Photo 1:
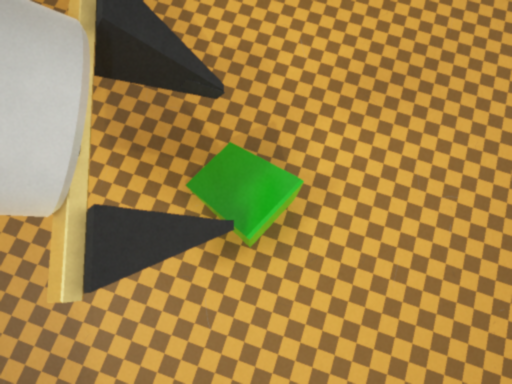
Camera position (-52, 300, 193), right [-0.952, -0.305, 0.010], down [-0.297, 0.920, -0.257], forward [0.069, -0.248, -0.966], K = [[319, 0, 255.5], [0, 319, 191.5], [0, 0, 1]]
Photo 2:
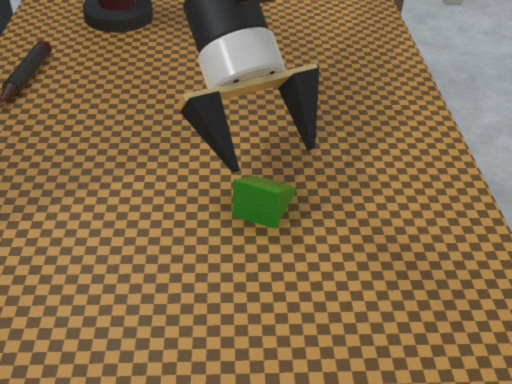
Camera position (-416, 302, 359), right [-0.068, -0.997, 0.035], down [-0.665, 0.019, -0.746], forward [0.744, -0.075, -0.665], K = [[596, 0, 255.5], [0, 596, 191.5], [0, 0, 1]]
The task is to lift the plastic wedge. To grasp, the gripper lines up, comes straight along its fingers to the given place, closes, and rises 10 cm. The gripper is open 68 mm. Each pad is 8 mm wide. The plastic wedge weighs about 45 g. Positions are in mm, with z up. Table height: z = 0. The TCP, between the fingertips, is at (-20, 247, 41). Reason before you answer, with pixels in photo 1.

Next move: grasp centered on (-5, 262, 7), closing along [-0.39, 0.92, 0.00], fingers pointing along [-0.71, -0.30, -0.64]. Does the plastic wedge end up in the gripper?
Open fingertips: (195, 140) and (200, 248)
Their height above the table: 7 mm
Way in: clear.
The fingers overlap it by 4 mm from their tips.
They meet a corner or a slope.
That's too steep for friction to hold.
Answer: No.
